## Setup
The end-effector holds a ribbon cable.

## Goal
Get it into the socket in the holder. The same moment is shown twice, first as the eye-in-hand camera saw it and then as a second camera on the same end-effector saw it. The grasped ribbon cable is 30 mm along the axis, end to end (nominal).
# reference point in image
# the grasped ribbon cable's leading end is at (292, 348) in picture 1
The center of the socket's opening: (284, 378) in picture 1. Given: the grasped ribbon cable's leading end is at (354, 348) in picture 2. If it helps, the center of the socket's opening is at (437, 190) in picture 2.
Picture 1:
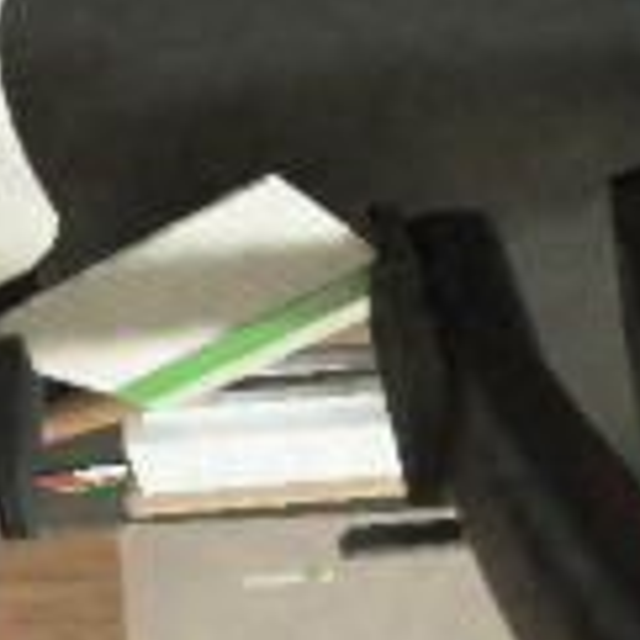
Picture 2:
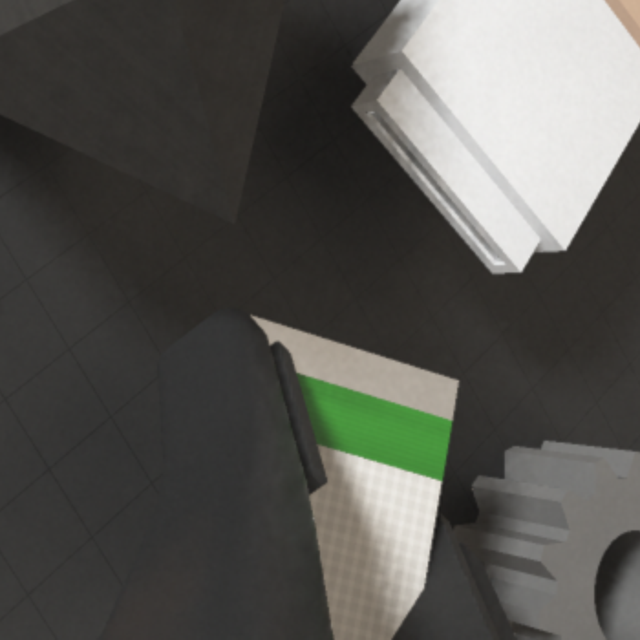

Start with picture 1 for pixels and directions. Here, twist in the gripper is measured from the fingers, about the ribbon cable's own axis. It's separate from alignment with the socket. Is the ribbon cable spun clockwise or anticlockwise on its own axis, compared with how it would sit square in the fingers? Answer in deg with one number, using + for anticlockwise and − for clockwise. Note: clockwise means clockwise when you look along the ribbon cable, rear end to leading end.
16
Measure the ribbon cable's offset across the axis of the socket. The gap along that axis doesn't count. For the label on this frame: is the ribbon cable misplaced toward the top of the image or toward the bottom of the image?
Bottom
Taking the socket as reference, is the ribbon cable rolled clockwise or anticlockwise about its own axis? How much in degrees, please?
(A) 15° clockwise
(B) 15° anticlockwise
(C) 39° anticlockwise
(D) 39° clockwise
B
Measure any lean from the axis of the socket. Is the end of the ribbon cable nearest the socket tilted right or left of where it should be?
right
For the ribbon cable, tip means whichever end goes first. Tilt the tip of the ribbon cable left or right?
Left
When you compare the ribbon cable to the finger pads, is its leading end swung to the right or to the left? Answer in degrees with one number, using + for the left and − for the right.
-24
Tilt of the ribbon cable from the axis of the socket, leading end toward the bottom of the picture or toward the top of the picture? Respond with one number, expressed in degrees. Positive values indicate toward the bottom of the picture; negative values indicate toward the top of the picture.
-4
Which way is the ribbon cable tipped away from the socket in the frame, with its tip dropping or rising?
rising
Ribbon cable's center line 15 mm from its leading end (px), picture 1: (210, 310)
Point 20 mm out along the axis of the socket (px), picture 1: (291, 319)
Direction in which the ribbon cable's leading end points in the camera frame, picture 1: [0.33, 0.16, 0.93]
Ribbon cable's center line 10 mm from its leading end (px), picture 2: (334, 449)
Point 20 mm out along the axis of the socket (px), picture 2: (344, 330)
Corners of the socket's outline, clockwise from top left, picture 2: (369, 114), (376, 113), (502, 263), (494, 263)
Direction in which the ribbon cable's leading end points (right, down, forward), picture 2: [0.25, -0.92, 0.30]
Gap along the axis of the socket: 22 mm
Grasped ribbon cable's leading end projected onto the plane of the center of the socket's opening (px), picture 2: (457, 189)
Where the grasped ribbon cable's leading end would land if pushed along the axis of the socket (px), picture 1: (283, 409)
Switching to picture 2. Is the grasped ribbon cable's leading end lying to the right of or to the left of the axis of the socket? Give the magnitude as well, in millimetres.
2 mm right
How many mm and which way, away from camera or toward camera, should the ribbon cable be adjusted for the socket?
2 mm away from the camera.
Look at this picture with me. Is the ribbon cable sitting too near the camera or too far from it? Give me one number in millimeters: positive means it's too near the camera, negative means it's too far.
+2 mm
